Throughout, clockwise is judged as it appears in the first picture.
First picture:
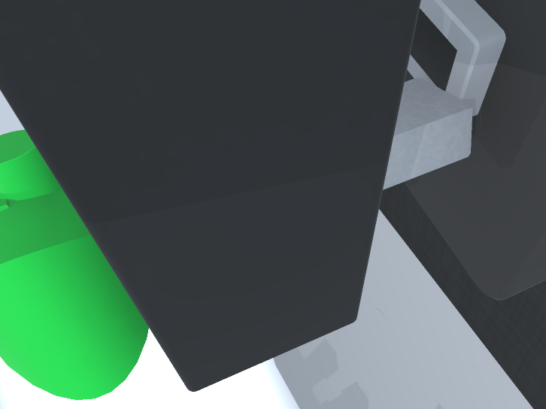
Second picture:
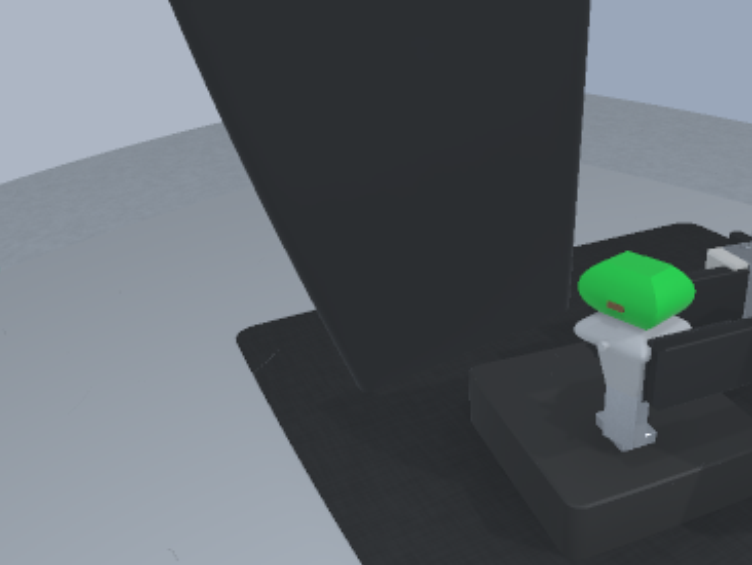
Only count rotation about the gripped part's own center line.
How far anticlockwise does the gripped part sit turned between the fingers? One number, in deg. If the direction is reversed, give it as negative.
+21.7
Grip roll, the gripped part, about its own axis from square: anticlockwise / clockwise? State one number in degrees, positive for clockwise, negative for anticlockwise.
-21.7
